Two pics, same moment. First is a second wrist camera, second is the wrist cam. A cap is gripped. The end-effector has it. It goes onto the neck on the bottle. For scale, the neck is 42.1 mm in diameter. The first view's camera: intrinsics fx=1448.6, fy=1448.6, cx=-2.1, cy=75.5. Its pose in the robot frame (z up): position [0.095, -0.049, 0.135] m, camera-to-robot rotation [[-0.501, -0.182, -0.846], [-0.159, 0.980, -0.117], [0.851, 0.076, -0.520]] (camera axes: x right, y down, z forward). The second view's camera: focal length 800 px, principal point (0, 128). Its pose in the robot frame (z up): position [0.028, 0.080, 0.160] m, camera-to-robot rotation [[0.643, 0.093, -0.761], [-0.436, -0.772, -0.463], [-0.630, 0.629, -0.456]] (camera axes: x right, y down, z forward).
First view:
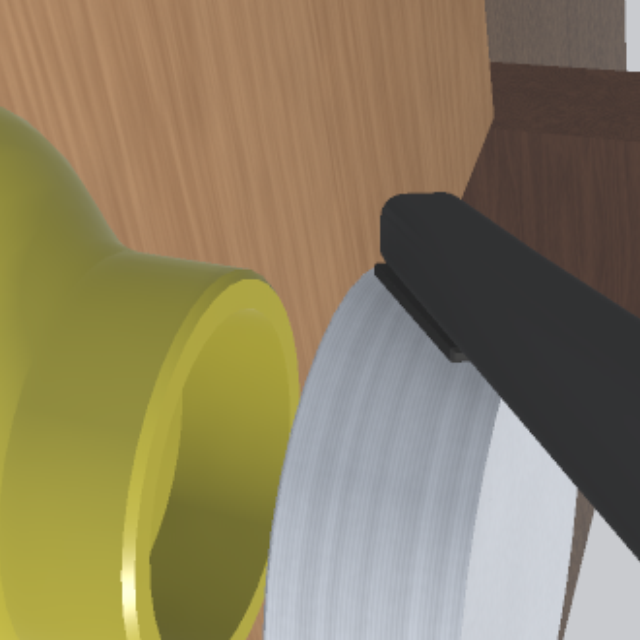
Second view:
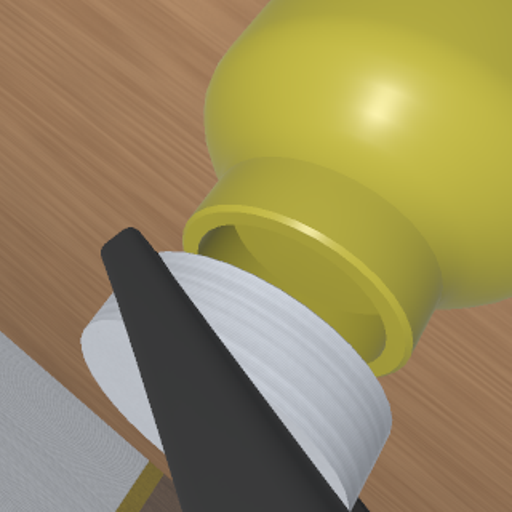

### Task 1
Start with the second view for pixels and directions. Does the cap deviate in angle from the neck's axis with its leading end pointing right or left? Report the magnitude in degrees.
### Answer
Left, 0.1°
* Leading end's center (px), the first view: (356, 514)
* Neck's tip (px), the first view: (226, 484)
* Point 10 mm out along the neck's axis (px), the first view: (325, 508)
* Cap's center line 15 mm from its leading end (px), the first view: (523, 554)
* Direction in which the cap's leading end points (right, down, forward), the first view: [-0.85, -0.08, 0.52]
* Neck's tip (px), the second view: (285, 296)
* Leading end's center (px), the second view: (248, 352)
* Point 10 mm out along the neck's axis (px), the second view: (257, 339)
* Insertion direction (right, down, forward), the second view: [0.63, -0.63, 0.46]
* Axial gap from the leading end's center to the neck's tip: 1.28 cm
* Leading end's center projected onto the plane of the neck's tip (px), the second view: (284, 296)
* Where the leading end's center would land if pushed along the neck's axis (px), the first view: (227, 483)
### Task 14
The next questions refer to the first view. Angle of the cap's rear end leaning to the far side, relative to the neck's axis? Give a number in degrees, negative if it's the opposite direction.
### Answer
-0.1
